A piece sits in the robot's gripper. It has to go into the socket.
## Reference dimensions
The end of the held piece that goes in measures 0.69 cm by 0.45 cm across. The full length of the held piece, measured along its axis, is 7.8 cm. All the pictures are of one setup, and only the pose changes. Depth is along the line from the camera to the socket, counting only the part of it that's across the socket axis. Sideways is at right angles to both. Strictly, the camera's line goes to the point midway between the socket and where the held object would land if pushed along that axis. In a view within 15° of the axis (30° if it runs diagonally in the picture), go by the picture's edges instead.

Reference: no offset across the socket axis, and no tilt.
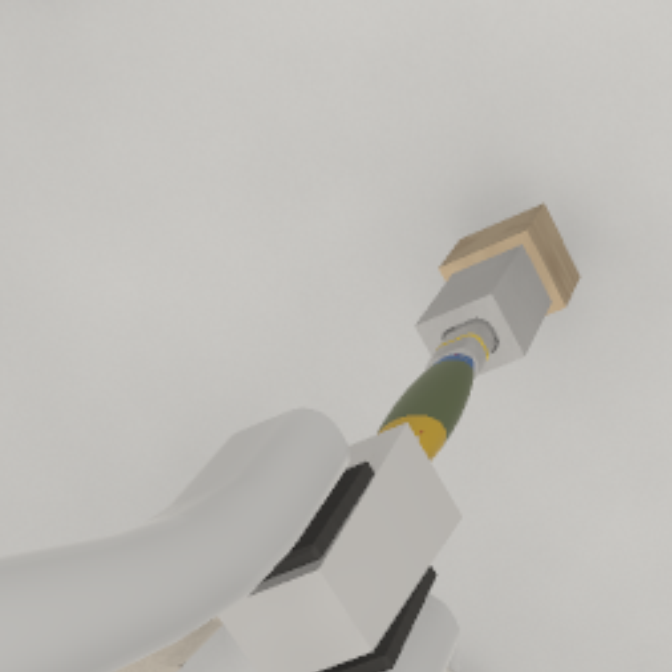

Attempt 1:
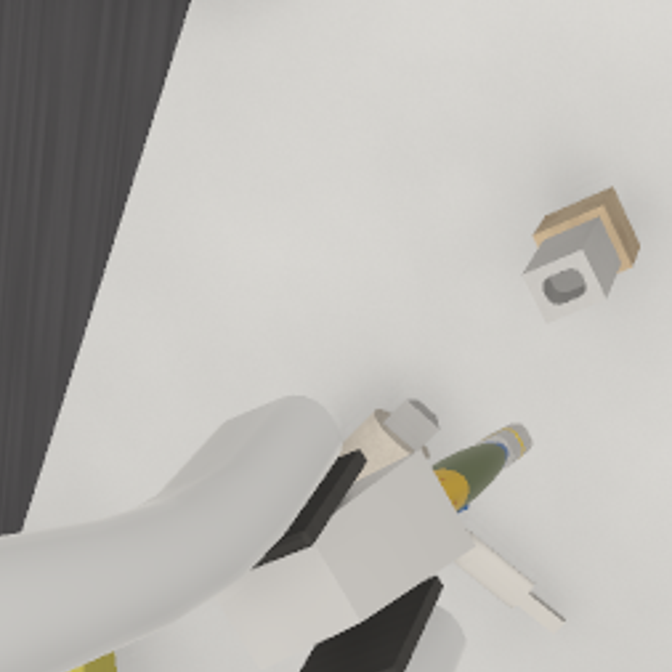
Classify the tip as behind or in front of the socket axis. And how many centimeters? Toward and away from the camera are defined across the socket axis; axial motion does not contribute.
behind, 0.36 cm
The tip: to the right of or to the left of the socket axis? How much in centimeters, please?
right, 0.29 cm
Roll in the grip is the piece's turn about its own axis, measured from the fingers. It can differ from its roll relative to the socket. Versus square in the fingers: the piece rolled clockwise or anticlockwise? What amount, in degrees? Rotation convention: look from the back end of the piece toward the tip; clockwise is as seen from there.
anticlockwise, 4°
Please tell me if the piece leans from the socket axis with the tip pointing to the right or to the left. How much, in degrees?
right, 9°
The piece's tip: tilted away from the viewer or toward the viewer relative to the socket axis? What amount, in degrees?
away, 8°
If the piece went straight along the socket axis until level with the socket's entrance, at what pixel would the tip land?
(570, 312)

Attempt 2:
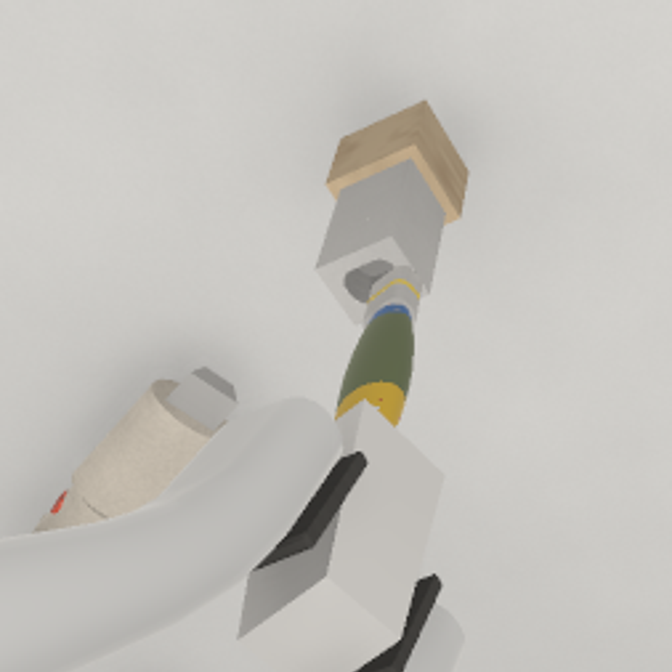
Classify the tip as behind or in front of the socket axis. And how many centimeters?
in front, 0.31 cm
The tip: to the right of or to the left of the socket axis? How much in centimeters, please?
right, 0.32 cm
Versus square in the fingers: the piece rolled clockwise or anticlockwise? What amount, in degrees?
anticlockwise, 13°
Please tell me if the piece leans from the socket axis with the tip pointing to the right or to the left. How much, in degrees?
0°
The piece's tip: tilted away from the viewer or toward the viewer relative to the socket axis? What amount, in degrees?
away, 6°
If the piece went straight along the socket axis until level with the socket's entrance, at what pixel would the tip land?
(401, 269)

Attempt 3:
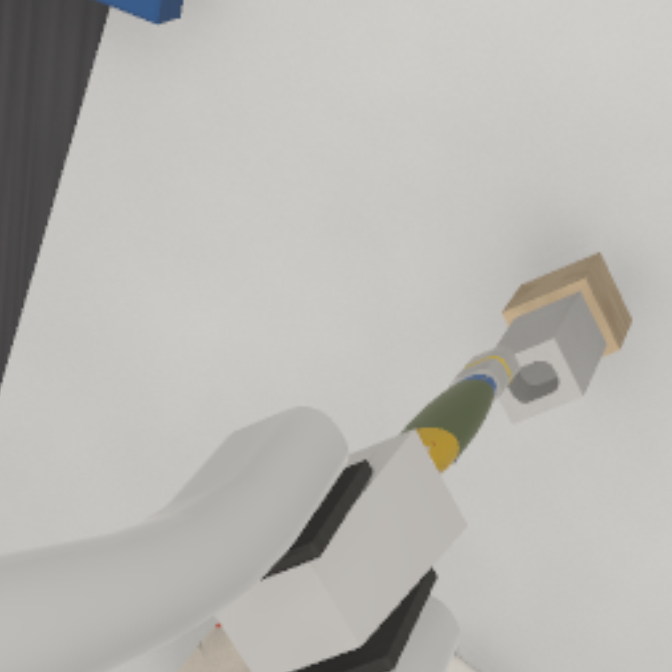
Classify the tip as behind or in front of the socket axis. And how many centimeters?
in front, 0.40 cm
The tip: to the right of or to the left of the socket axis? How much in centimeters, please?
left, 0.56 cm
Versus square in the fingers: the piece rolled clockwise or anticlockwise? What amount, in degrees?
0°
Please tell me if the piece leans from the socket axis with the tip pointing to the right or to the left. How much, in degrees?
right, 2°
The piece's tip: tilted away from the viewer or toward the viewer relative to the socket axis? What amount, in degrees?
away, 1°
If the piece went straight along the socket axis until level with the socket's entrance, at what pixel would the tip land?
(512, 339)

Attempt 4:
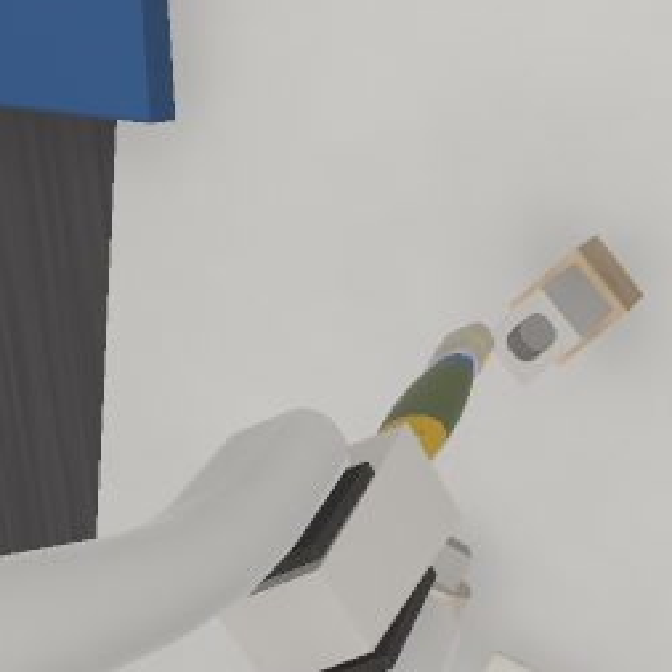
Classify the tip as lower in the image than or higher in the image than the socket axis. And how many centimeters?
higher, 0.26 cm
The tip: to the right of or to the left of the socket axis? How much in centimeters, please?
left, 0.43 cm
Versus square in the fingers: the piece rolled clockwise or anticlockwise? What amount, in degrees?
0°
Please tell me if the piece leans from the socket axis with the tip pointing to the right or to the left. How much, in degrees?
left, 4°
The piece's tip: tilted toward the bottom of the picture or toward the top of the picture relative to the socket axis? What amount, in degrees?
up, 8°
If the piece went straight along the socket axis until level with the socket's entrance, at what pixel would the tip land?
(501, 319)

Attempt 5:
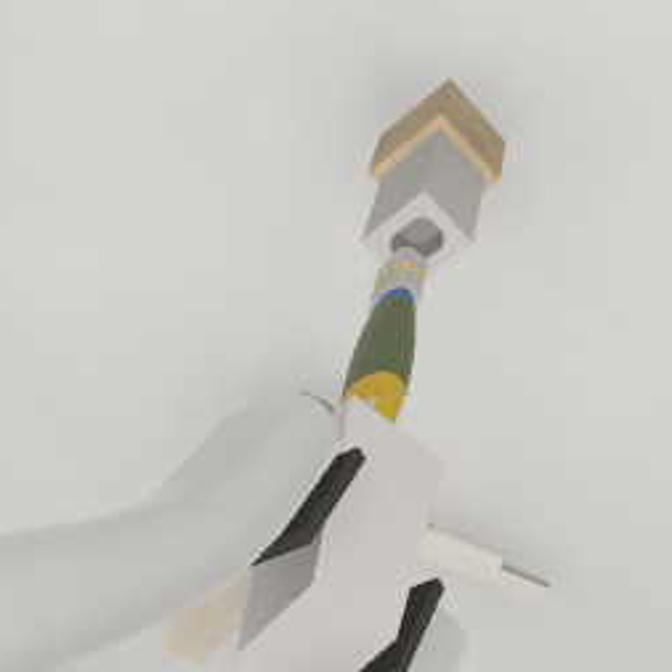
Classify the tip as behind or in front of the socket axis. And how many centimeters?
in front, 0.11 cm
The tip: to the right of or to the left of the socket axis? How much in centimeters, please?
left, 0.10 cm
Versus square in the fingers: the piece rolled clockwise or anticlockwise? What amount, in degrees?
anticlockwise, 20°
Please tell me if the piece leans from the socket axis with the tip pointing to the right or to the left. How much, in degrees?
left, 1°
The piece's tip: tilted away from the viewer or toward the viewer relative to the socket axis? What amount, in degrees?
toward, 1°
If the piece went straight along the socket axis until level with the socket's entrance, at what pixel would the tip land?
(412, 232)

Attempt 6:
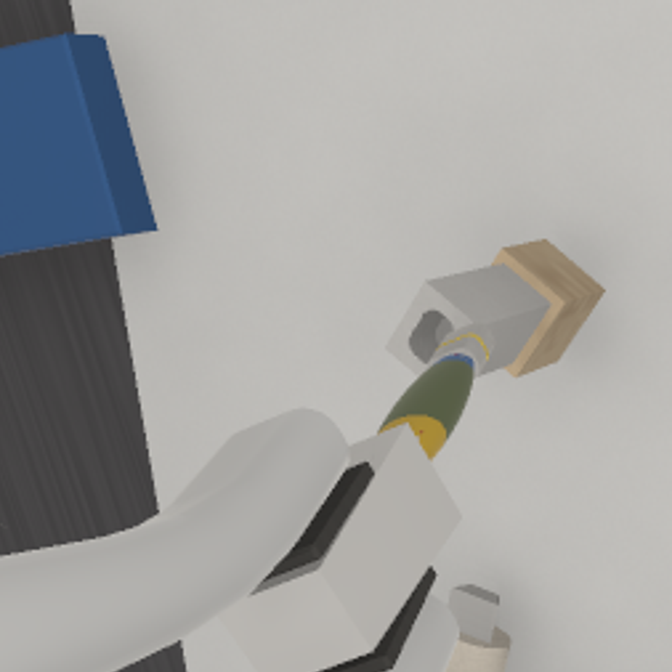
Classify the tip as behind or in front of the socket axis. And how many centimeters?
in front, 0.62 cm
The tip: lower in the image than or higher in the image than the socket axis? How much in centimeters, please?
lower, 0.21 cm
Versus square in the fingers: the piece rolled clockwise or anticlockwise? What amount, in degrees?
0°
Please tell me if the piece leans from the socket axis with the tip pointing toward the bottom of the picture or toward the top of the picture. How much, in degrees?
up, 14°
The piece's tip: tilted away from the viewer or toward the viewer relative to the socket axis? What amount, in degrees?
away, 11°
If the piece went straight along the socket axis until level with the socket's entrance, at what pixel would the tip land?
(473, 340)

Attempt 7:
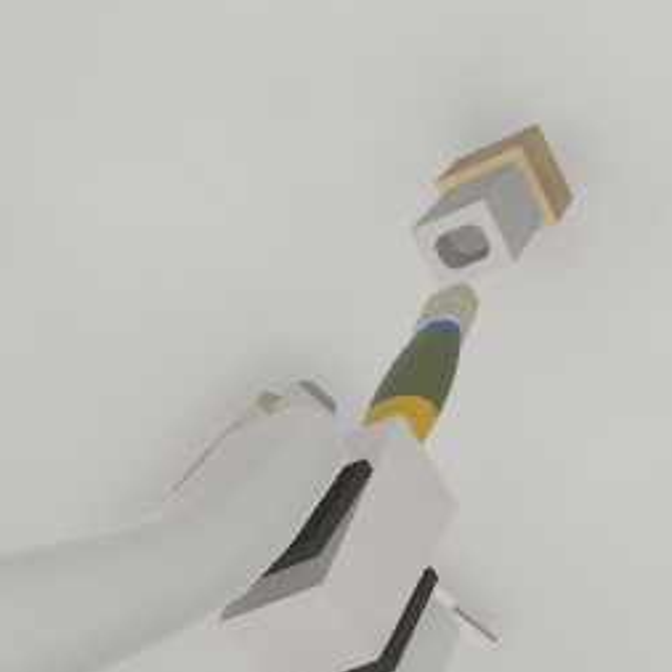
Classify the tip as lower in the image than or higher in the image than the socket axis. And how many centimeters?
lower, 0.35 cm
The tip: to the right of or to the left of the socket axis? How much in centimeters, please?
right, 0.15 cm
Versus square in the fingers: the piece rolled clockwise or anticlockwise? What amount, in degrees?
0°
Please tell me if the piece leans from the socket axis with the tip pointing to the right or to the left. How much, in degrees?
left, 2°
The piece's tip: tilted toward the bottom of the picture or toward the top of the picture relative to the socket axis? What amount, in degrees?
up, 5°
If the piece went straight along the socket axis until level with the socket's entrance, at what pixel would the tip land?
(475, 271)
